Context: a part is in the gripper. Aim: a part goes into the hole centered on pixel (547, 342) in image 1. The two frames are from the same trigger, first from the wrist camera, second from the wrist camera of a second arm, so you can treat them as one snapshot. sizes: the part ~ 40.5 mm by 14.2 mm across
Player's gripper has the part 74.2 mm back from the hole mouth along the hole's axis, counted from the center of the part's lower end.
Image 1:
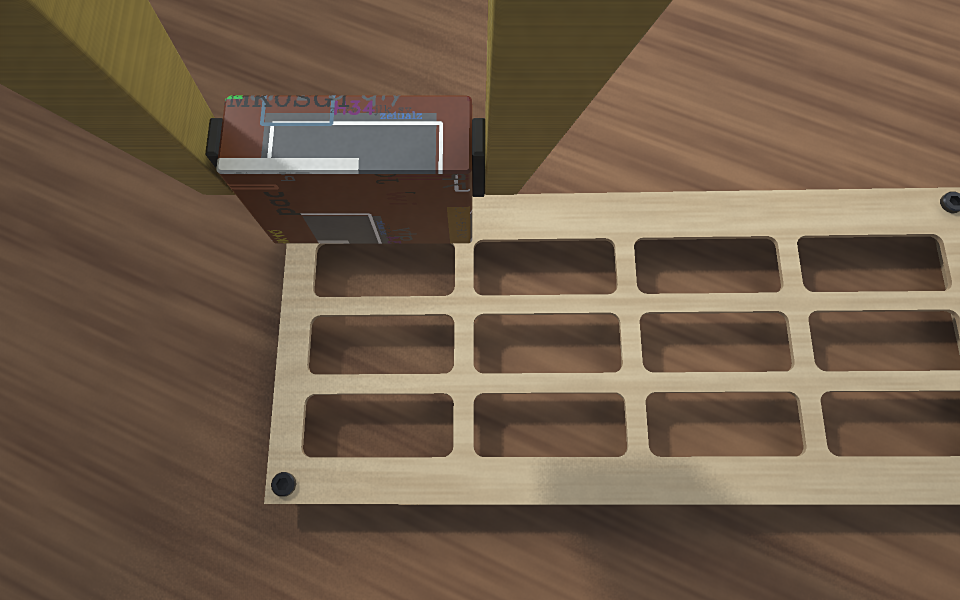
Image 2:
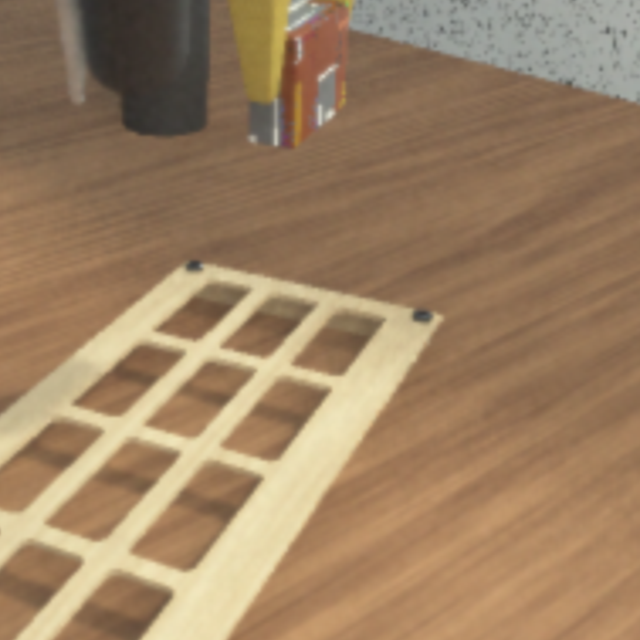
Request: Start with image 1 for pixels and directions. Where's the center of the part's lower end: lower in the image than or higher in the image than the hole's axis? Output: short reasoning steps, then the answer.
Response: Bottom at [374, 212], hole at [547, 342]
Gap along the axis ≈ 74.2 mm
Pushed straight in, it lands at [416, 308]
Its miss has a component of 35.3 px up in the image
Scale that way ≈ 3.15 px/mm
Offset = 35.3 / 3.15 = 11.2 mm
=> Higher
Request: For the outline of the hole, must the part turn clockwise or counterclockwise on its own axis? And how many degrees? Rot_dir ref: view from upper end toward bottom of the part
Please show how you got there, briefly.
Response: Across its bottom, its midline runs from [277, 212] to [470, 212]
Matched to the hole, that would run from [277, 212] to [470, 212]
So it's rolled about 0°
=> 0 degrees
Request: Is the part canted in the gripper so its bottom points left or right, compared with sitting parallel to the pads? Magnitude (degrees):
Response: 0 degrees
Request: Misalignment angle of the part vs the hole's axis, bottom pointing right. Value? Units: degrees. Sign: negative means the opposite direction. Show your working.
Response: Bottom at [374, 212]
30 mm back along its center line: [347, 137]
If it were straight, that would be at [341, 137]
The difference has a component of 6.4 px right
At about 6.1 px/mm, that's 6.4 / 6.1 = 1.0 mm
Its upper end leans asin(1.0 / 30) = 2° that way, so its bottom points left
=> -2
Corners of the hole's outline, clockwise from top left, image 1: [473, 313], [619, 312], [623, 372], [473, 373]
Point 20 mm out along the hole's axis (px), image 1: [552, 326]
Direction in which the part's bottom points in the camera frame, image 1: [0.00, 0.29, 0.96]
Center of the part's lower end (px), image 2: [298, 123]
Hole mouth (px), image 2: [201, 395]
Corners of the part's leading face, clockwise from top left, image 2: [249, 142], [302, 100], [343, 106], [292, 149]
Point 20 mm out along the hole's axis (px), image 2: [201, 336]
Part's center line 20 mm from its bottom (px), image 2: [299, 56]
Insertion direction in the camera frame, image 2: [0.00, 0.89, 0.45]
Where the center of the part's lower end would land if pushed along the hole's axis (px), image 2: [288, 344]
